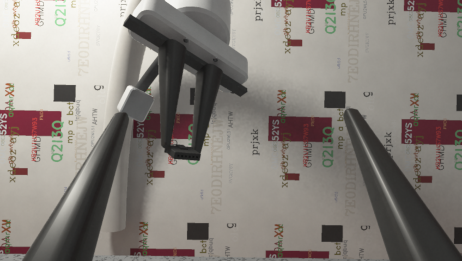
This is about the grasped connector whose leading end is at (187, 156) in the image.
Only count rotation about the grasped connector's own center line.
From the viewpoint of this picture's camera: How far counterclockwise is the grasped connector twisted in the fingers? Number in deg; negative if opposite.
16.9
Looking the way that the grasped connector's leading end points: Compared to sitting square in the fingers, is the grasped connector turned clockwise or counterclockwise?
clockwise
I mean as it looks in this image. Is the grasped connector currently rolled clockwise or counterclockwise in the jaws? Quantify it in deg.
16.9° counterclockwise
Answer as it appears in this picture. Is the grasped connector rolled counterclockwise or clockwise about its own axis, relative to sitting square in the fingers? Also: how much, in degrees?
16.9° counterclockwise
